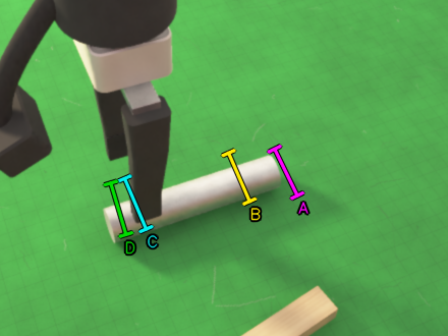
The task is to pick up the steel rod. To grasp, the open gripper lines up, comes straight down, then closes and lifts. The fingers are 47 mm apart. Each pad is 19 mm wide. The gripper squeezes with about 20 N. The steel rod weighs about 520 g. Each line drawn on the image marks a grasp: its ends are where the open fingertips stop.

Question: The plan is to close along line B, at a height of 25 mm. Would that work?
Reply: No
